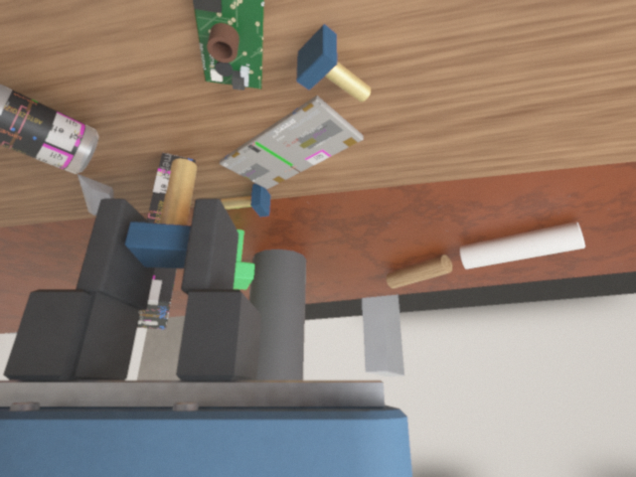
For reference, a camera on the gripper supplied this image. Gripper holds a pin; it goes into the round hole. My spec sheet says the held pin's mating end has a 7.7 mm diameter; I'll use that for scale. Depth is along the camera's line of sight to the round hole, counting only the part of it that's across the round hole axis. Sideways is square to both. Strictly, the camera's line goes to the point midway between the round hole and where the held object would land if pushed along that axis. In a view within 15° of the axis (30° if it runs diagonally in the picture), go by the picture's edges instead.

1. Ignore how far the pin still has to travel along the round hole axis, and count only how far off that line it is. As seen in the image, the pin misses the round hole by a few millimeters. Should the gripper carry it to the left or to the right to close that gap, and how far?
To the right, 5.6 mm

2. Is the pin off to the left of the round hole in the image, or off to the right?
It's off to the left.

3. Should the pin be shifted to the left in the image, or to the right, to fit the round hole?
It should be shifted to the right.
